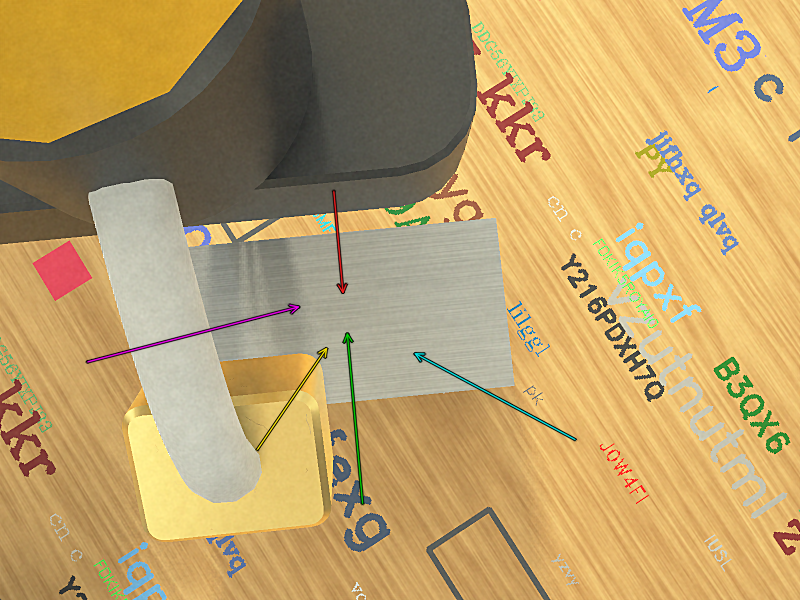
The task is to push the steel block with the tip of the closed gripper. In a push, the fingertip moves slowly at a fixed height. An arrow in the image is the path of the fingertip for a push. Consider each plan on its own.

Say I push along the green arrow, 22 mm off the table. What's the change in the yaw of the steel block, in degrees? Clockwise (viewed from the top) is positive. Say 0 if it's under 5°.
0

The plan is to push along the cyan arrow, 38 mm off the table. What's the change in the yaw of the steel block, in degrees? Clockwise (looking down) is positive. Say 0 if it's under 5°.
-15
